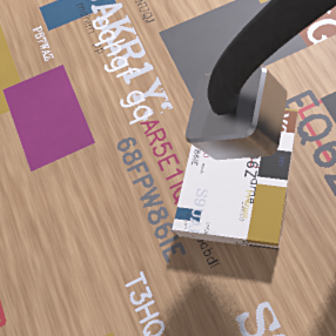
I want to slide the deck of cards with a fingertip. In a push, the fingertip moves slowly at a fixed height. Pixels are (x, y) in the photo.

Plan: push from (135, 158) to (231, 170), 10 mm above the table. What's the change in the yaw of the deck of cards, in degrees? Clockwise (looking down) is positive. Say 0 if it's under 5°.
0
